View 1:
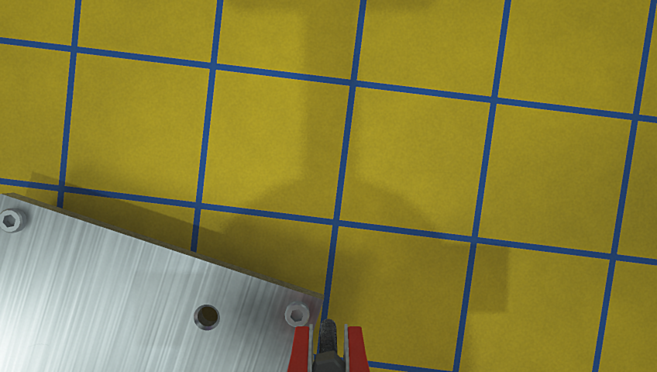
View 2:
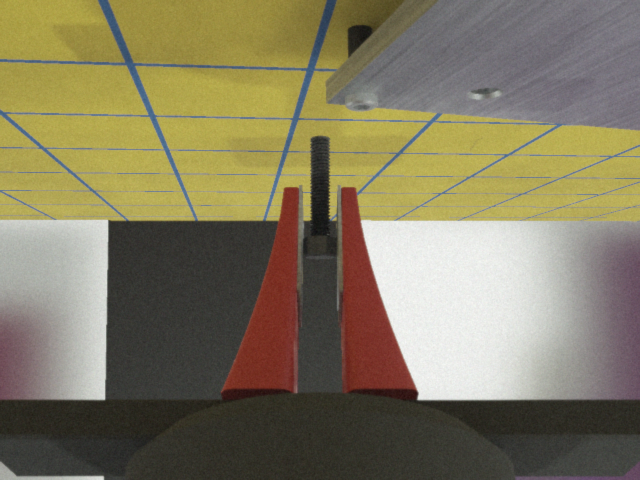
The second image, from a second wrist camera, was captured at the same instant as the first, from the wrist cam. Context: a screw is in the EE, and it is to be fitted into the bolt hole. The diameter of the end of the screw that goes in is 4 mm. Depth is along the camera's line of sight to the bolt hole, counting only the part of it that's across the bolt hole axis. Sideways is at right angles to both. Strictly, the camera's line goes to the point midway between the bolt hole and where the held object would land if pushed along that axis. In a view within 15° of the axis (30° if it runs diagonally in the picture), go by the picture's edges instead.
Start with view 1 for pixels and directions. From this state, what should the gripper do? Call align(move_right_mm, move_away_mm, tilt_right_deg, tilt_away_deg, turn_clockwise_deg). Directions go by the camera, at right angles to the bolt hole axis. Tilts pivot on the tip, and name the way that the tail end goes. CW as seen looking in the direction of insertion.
align(-29.2, 13.9, -2, -2, 0)
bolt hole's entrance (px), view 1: (206, 317)
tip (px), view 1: (328, 326)
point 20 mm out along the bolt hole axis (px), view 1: (179, 349)
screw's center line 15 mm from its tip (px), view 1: (328, 355)
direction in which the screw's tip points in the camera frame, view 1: [0.00, -0.09, 1.00]
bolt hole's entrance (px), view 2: (484, 93)
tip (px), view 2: (320, 138)
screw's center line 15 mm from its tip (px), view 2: (320, 213)
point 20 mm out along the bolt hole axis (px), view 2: (489, 194)
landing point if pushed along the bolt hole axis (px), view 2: (319, 97)
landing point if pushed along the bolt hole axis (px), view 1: (328, 314)
